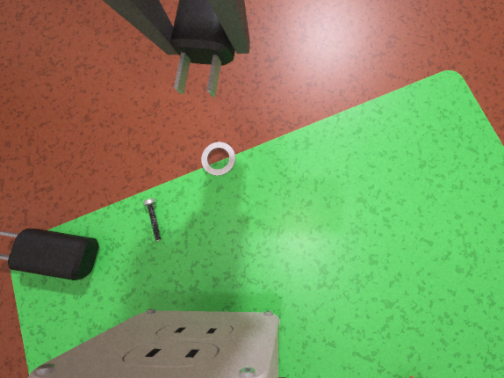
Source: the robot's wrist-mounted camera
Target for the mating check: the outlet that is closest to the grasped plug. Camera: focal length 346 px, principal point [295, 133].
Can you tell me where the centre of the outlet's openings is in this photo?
[172, 352]

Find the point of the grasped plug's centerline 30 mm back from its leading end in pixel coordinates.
[208, 22]

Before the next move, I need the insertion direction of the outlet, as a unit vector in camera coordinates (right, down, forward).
[-0.01, 0.96, -0.27]

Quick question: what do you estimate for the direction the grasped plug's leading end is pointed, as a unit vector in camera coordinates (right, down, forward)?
[-0.11, 0.97, -0.23]

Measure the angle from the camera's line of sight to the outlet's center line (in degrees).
74 degrees

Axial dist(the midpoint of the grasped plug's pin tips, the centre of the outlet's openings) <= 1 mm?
no

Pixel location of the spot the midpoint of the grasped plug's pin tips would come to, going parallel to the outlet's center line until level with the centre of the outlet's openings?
[168, 357]

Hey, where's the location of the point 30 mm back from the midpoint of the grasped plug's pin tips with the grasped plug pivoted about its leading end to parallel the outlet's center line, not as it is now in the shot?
[201, 24]

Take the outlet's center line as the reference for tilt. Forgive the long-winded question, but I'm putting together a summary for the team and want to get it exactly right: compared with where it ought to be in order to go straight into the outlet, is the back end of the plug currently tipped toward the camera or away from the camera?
Toward

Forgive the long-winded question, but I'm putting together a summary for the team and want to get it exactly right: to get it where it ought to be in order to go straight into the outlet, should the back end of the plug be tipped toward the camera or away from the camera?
Away

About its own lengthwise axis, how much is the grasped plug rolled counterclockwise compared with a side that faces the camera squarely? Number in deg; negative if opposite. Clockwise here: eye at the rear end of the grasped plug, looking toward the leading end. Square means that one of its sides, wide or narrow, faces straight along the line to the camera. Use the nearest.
-23

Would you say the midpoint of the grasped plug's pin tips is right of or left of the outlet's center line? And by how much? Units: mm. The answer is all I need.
left, 1 mm

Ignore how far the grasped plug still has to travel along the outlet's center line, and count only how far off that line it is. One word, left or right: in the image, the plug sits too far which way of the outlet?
left

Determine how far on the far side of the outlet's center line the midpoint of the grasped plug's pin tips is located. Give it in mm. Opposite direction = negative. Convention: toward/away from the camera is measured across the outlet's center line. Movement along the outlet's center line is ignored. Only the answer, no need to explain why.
-4

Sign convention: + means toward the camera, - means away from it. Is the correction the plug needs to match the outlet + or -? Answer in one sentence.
The correction is -.

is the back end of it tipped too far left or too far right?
right

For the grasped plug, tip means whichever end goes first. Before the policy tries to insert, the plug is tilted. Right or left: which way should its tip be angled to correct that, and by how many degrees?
Right, 5 degrees
